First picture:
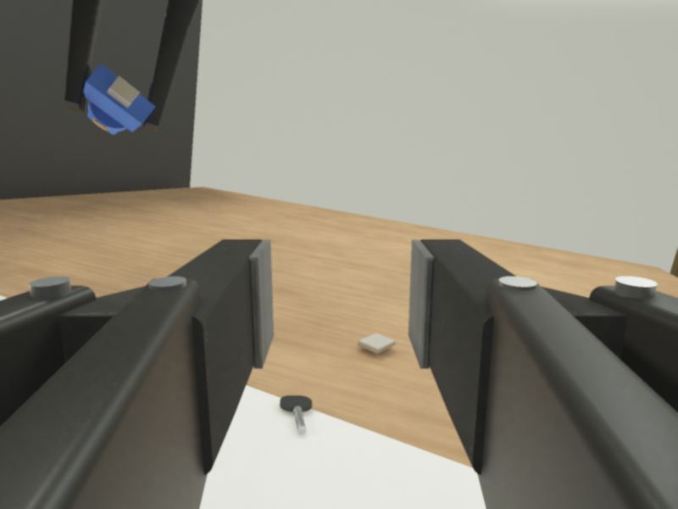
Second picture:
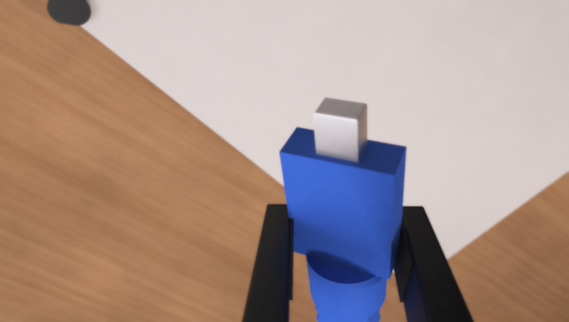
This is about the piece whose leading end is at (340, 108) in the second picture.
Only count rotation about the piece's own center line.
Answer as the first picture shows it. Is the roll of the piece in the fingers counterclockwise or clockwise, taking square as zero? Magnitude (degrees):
24° clockwise

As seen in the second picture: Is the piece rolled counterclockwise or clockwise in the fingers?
Clockwise

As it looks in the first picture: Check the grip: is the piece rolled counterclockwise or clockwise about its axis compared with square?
Clockwise
